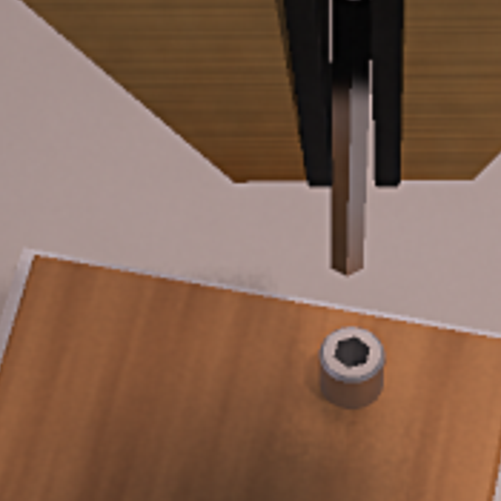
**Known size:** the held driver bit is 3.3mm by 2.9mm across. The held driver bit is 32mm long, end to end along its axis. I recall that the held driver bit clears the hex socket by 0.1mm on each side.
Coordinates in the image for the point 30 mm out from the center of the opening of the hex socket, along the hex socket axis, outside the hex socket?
[355, 132]
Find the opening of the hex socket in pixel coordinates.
[352, 352]
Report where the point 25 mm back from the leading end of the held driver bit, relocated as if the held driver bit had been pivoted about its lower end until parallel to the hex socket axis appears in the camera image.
[348, 51]
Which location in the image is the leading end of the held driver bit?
[346, 261]
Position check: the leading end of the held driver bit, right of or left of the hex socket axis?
left
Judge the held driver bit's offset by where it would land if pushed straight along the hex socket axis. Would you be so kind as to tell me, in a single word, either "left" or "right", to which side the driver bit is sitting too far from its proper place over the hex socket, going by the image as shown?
left
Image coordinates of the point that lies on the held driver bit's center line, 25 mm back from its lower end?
[351, 53]
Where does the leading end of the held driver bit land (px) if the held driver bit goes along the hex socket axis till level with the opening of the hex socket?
[345, 353]
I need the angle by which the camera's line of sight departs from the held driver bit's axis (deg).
36°
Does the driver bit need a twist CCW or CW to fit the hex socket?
It needs an 11° twist CW.
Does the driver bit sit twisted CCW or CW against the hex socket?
It sits twisted 11° CCW.
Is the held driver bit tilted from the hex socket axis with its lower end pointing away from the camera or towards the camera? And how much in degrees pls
away, 1°
